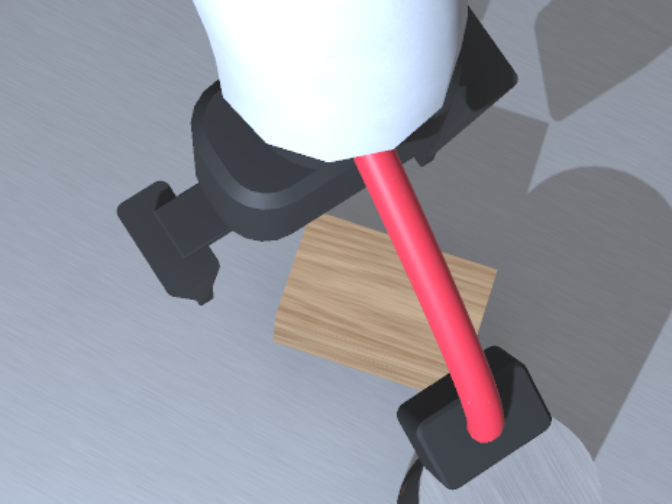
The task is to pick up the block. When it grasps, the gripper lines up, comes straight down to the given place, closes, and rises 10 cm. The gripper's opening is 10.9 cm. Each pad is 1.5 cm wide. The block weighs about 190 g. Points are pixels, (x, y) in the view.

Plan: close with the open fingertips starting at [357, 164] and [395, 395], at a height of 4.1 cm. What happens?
It's held firmly, and lifts cleanly.
